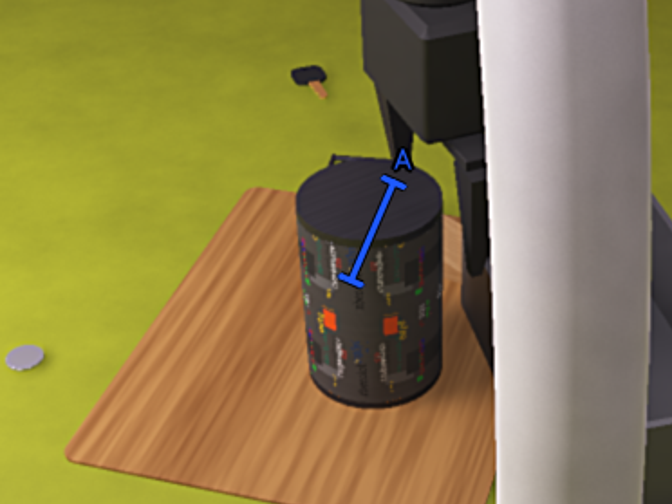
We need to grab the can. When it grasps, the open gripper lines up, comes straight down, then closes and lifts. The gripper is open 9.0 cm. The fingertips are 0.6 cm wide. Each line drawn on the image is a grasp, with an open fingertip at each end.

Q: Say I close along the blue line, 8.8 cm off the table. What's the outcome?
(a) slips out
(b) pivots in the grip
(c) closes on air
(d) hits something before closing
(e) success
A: e
